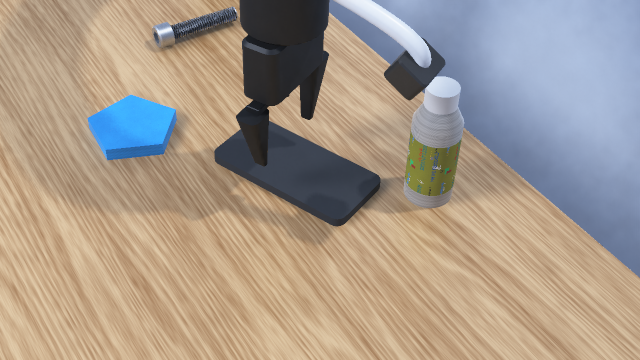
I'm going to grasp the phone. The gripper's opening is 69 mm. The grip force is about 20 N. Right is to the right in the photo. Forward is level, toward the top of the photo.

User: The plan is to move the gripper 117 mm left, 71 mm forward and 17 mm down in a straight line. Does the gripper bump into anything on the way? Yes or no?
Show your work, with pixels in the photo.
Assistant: Path of the gripper's tip: [284, 139] to [163, 102]
Height above the table: 38 mm to 20 mm
Nothing is in the way.
Answer: No
